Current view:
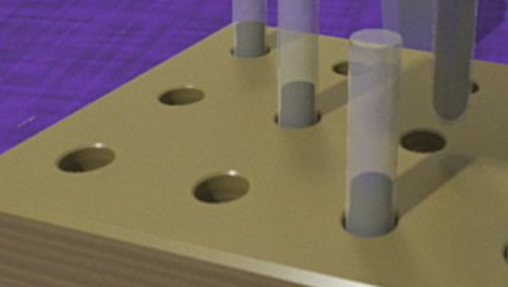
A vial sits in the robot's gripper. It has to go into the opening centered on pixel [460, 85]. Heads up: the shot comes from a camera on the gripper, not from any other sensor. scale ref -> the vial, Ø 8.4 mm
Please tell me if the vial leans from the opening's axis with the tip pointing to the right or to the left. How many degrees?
0°
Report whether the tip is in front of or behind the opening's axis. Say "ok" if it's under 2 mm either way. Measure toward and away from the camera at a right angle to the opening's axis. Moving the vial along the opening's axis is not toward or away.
In front
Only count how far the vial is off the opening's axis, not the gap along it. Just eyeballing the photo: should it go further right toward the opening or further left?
It should go further right.
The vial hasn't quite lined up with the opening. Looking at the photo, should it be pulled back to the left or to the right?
It should be pulled back to the right.
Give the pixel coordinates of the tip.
(448, 122)
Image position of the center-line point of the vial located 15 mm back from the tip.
(453, 53)
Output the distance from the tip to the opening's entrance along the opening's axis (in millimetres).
6.2
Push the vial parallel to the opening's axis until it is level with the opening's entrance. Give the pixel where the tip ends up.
(447, 149)
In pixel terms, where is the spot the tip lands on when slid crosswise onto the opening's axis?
(461, 62)
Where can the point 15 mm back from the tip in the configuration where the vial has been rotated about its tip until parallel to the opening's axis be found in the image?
(453, 53)
